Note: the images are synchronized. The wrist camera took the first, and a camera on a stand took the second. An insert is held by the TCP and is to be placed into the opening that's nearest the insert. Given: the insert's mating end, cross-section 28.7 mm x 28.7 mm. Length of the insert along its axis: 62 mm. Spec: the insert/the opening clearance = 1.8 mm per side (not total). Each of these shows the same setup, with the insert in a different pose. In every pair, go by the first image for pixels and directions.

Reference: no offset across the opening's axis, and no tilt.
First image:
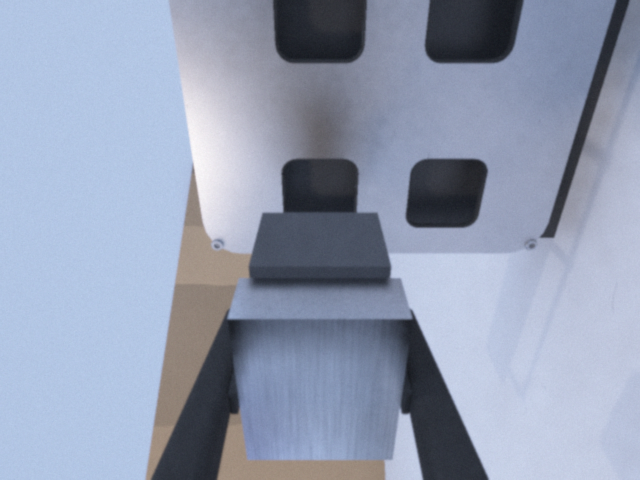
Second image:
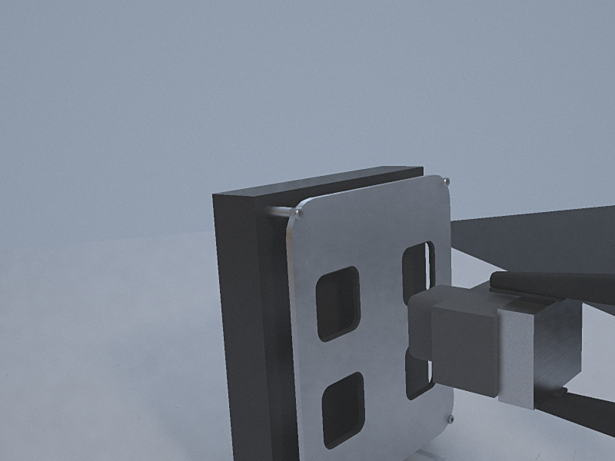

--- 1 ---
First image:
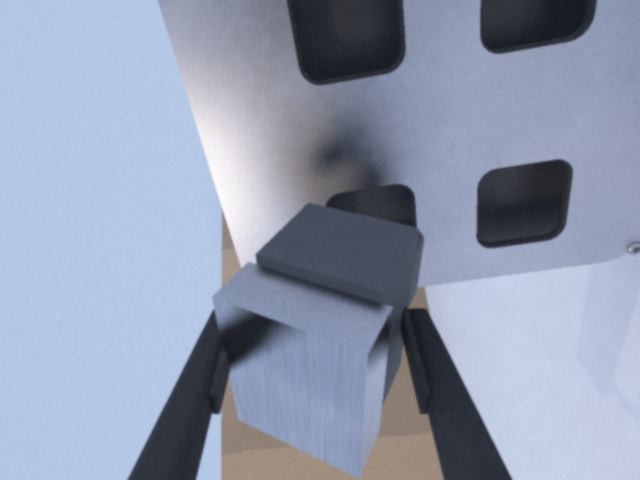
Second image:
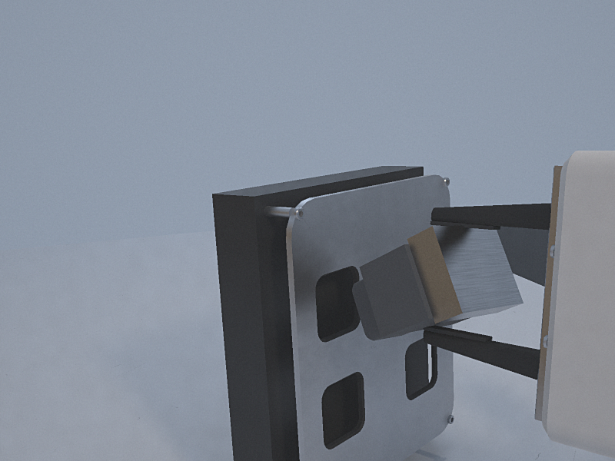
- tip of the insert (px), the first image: [380, 253]
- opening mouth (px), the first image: [372, 228]
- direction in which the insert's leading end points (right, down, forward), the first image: [0.45, -0.52, 0.73]
